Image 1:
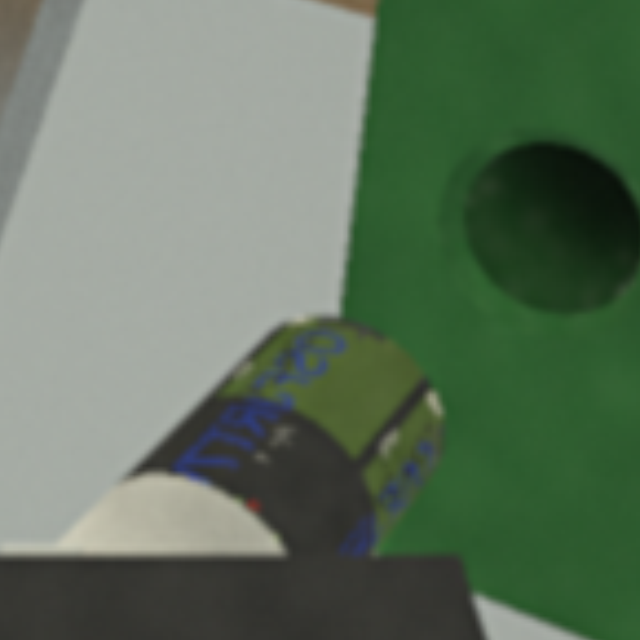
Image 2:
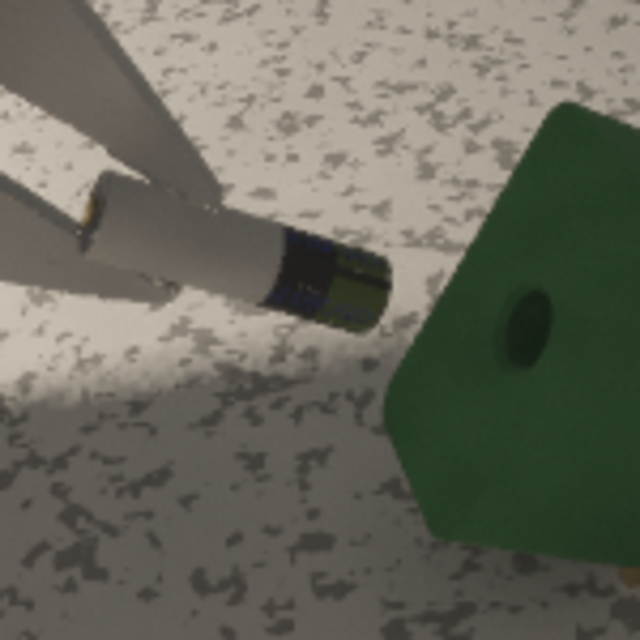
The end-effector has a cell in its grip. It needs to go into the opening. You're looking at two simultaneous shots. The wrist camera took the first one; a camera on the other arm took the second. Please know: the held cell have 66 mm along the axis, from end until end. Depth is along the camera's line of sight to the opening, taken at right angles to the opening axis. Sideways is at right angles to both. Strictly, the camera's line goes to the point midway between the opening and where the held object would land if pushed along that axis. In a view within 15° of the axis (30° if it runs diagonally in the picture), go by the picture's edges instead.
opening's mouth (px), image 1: (544, 237)
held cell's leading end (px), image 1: (343, 410)
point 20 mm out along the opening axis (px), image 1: (461, 321)
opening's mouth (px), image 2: (522, 327)
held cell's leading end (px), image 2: (372, 295)
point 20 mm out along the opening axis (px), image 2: (451, 309)
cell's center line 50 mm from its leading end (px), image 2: (161, 232)
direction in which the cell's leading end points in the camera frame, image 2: [0.85, 0.25, 0.47]
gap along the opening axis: 40.9 mm
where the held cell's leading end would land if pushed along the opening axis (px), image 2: (522, 335)
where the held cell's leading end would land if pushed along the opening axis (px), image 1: (531, 224)

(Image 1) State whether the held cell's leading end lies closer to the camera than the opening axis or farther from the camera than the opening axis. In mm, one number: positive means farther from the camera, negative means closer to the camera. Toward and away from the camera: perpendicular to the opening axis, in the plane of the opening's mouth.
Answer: 0.0

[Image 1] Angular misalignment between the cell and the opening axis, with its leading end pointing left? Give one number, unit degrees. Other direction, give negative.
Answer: 3

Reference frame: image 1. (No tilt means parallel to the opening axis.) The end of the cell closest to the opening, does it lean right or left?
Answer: It leans left.

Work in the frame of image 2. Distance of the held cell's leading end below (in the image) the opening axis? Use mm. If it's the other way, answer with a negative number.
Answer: 1.6

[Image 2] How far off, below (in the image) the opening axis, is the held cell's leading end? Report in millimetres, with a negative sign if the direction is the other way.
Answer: 1.6

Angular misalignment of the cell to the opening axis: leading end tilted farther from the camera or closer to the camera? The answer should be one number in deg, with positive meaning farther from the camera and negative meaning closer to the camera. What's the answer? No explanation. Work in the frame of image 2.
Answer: -2

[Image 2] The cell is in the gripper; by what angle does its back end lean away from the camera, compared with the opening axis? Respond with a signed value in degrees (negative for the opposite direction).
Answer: 2
